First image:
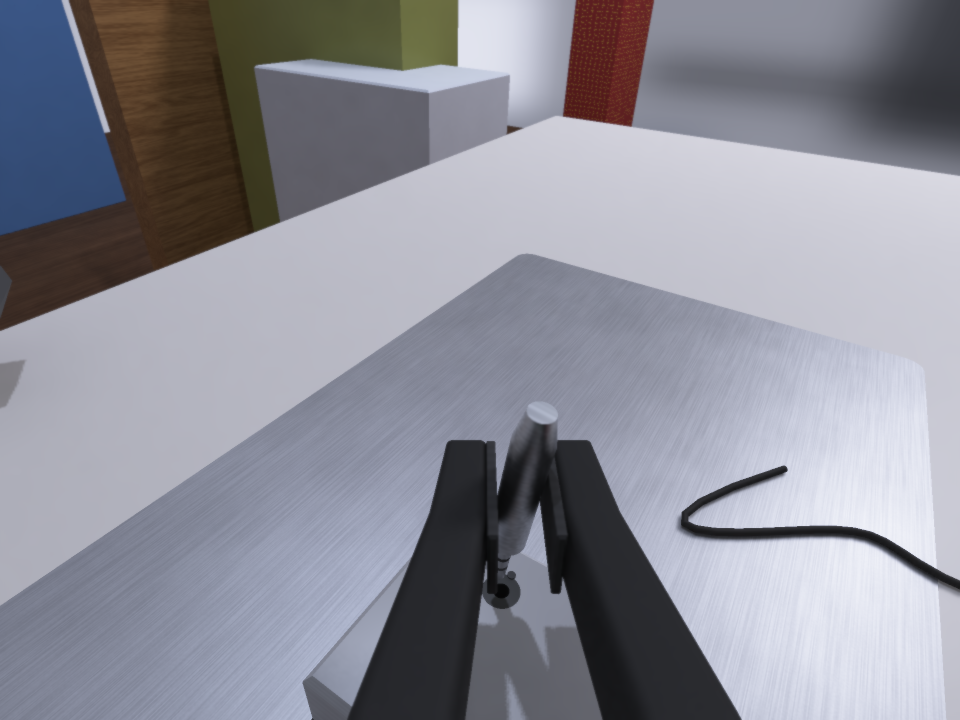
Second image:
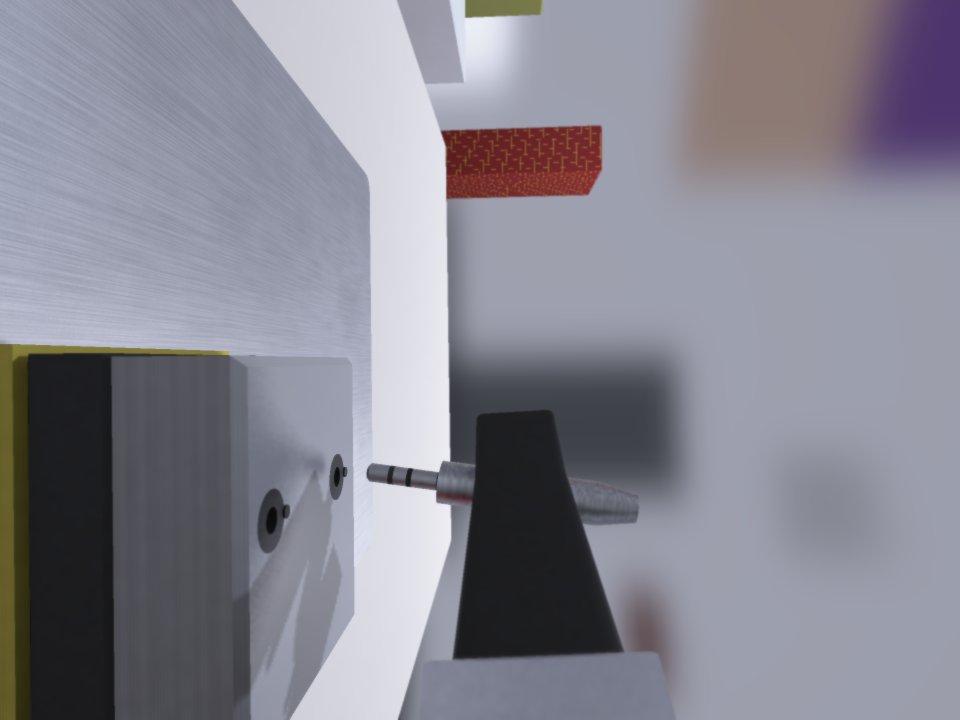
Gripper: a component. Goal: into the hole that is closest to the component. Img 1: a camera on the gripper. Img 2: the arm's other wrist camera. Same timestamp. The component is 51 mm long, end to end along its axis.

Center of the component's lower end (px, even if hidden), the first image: (497, 573)
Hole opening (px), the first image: (501, 590)
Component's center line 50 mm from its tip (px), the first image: (541, 414)
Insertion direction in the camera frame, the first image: [-0.04, 0.83, 0.56]
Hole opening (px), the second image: (336, 476)
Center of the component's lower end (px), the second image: (368, 471)
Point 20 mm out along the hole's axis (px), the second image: (439, 476)
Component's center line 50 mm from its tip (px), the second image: (632, 508)
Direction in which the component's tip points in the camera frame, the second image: [-0.99, -0.12, 0.09]
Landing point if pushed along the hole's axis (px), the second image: (335, 471)
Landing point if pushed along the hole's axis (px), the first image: (495, 590)

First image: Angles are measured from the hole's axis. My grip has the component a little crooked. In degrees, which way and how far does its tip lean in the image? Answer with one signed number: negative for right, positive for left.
6°

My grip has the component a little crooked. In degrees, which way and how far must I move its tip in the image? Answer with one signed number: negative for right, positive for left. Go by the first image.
-6°

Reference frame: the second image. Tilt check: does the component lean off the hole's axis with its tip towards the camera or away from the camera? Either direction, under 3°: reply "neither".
neither

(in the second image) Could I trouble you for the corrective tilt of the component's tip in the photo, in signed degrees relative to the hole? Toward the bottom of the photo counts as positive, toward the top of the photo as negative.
+8°

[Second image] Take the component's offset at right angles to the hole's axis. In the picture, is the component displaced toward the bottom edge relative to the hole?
No
